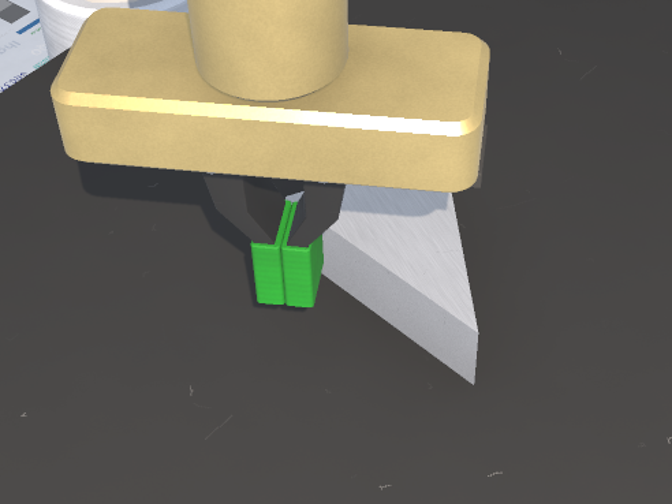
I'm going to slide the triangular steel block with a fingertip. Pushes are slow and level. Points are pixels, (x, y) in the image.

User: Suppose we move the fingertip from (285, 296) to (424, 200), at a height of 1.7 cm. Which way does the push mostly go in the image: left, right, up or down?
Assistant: right

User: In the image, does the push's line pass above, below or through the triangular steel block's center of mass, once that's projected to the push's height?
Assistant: Above it

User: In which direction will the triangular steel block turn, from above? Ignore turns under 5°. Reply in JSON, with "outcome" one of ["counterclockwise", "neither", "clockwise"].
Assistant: {"outcome": "clockwise"}
